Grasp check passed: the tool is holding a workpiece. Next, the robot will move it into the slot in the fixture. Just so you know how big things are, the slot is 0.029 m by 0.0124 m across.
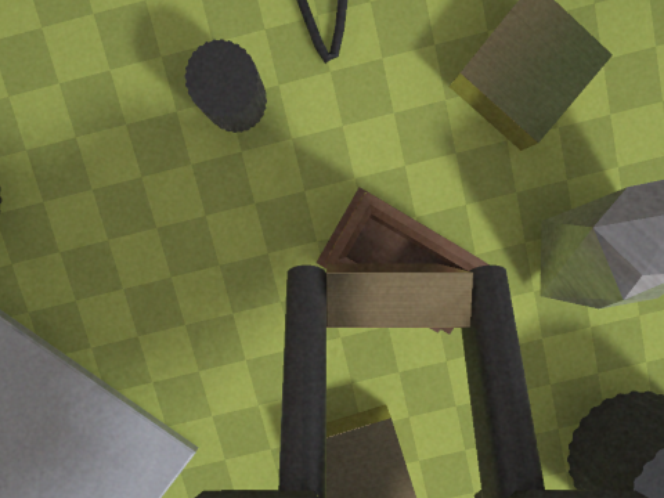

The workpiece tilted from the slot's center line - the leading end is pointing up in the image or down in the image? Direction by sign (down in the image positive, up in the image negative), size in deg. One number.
0
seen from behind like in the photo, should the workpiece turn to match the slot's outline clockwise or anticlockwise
clockwise
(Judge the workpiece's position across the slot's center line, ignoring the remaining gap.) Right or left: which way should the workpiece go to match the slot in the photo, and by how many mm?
Right, 7 mm
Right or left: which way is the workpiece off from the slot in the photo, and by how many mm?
Left, 7 mm
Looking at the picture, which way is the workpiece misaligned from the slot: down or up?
Down
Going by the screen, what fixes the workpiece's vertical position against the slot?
Bring it higher
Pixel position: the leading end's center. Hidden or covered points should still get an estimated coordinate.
(381,284)
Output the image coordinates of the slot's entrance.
(409,264)
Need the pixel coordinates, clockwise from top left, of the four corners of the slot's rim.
(371,213), (471,272), (445,314), (346,257)
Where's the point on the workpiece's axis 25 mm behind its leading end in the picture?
(397,298)
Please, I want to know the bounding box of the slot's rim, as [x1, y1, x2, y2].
[346, 213, 471, 314]
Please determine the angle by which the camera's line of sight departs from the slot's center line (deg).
11 degrees
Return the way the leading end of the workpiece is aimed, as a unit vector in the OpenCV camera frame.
[0.00, -0.15, 0.99]
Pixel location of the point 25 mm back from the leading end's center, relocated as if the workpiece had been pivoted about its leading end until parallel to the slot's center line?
(397,297)
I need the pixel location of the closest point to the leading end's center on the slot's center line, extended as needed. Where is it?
(410,265)
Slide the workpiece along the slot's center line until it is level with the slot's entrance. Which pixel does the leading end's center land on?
(380,283)
